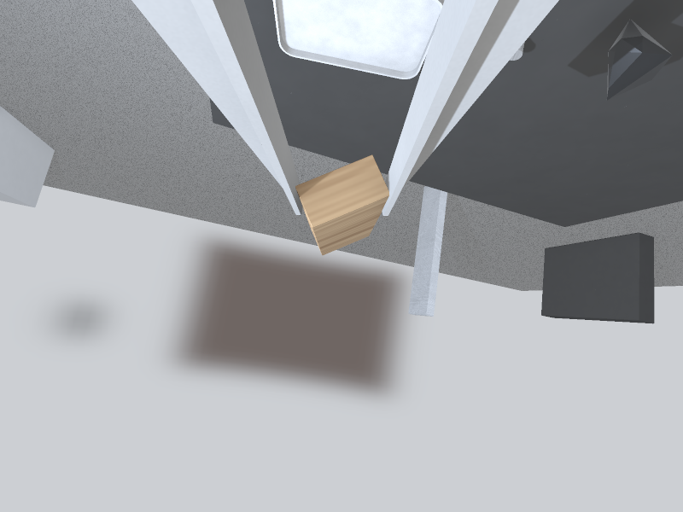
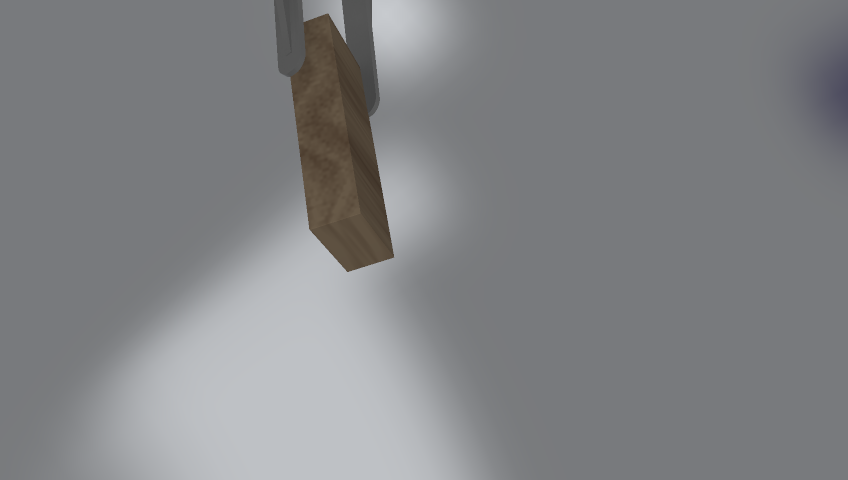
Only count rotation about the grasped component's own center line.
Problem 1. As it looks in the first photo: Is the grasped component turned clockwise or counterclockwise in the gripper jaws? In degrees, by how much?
Counterclockwise, 24°
